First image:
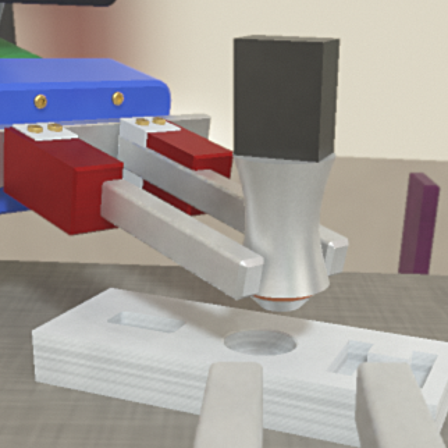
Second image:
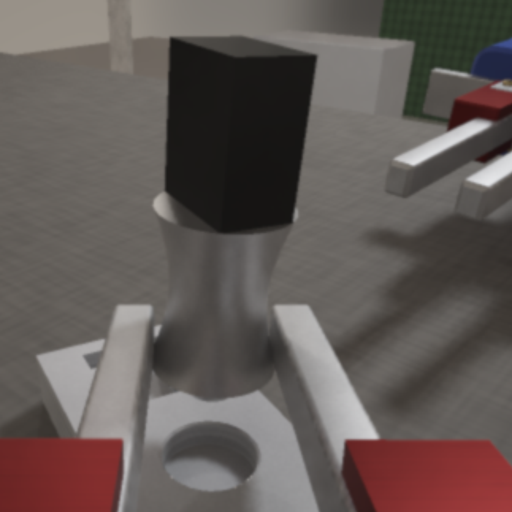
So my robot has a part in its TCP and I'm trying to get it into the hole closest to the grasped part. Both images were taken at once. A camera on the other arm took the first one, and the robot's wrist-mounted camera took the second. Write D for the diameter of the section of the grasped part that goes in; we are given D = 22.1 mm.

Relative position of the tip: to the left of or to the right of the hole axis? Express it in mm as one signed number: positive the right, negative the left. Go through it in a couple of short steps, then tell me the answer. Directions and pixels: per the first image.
Tip at [280, 304], hole at [260, 341]
Gap along the axis ≈ 15.3 mm
Pushed straight in, it lands at [277, 348]
Its miss has a component of 18.0 px to the right
Scale that way ≈ 3.02 px/mm
Offset = 18.0 / 3.02 = 6.0 mm
=> 6.0
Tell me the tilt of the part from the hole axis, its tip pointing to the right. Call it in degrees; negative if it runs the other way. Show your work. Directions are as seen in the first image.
Tip at [280, 304]
50 mm back along its center line: [284, 143]
If it were straight, that would be at [289, 142]
The difference has a component of 5.2 px to the left
At about 3.4 px/mm, that's 5.2 / 3.4 = 1.5 mm
Its upper end leans asin(1.5 / 50) = 2° that way, so its tip points to the right
=> 2
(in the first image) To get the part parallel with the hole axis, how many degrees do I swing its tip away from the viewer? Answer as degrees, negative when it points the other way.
-2
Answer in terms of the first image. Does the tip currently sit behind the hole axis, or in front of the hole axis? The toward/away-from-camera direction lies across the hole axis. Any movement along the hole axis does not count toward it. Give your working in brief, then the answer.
The first image: tip at [280, 304], hole at [260, 341]
The second image: tip at [209, 385], hole at [210, 453]
Let g be the gap along the axis, d the offset away from the first image's camera, and s the offset to the right in the first image
s ≈ 6.0 mm
In the first image it looks 12.2 mm out along the axis: 0.93 g + 0.36 d = 12.2
In the second image it looks 16.8 mm out along the axis: 0.74 g - 0.5 d + 0.46 s = 16.8
Solving: g = 15.3 mm, d = -5.5 mm
=> In front
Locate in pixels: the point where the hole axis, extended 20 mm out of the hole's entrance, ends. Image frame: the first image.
[262, 283]
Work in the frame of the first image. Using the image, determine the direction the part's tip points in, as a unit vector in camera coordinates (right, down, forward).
[-0.02, 0.89, 0.45]
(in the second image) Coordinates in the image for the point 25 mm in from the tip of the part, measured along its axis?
[217, 298]
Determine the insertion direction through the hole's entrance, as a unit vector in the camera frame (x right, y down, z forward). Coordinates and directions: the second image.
[0.00, 0.85, 0.52]
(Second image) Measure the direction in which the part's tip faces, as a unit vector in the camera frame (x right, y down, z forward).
[-0.04, 0.85, 0.52]
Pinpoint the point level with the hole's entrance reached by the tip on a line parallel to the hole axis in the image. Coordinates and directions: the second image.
[208, 432]
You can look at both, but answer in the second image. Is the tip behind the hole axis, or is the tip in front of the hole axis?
Behind
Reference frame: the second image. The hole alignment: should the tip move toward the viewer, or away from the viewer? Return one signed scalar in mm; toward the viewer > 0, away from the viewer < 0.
8.2
